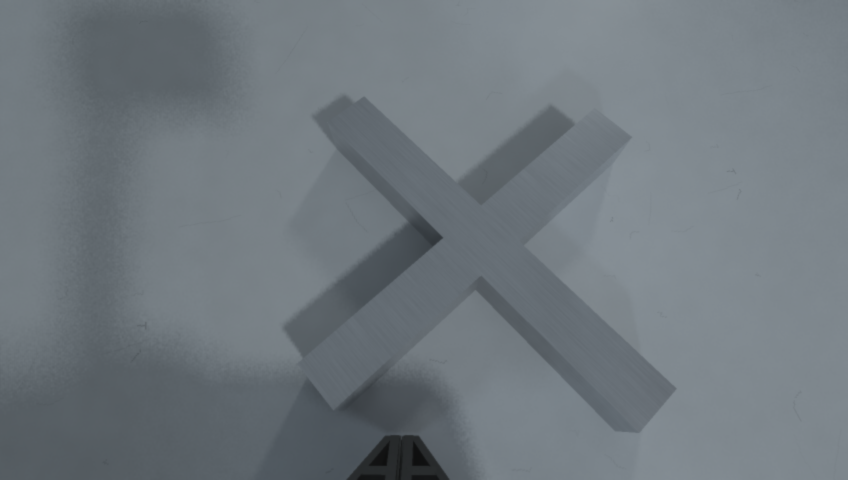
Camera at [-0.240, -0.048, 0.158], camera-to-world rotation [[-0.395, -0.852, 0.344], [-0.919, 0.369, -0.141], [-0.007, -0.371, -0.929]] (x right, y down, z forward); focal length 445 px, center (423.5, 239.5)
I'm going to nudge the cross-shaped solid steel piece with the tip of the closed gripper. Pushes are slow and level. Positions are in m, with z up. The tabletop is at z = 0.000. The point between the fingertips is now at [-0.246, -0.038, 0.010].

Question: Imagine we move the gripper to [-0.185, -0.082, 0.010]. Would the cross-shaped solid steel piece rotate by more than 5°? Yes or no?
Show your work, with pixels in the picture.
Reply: The push goes from [402, 452] to [452, 227].
In the picture, it goes mostly up.
The center of mass is at [478, 248].
The push's line passes left of the center of mass.
Pushing up, left of the center of mass, turns it clockwise.
Answer: Yes

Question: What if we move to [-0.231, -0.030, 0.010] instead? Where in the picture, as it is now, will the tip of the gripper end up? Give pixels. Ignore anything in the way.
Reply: [362, 417]
